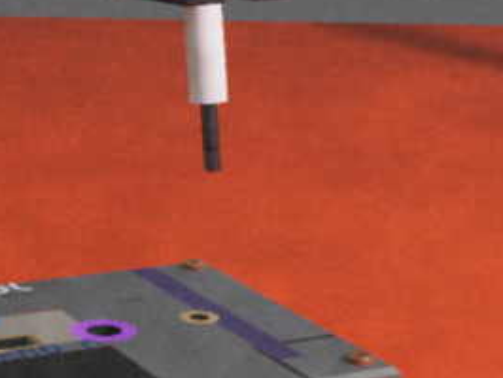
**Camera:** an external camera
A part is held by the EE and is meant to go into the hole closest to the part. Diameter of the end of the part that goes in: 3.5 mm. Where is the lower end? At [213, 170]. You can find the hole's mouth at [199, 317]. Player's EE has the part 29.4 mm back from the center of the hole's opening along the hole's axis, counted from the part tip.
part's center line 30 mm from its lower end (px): [203, 21]
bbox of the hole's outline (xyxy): [189, 314, 209, 320]
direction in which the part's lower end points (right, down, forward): [0.07, 1.00, 0.00]
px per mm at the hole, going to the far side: 1.6
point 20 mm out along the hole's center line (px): [203, 218]
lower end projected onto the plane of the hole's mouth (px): [206, 315]
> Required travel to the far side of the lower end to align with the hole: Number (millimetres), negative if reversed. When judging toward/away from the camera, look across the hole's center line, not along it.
-1.6
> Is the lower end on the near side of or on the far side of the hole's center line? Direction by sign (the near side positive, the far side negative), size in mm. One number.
-1.6
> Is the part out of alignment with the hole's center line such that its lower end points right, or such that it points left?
right
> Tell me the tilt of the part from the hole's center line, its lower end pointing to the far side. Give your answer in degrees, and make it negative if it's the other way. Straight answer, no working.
-3
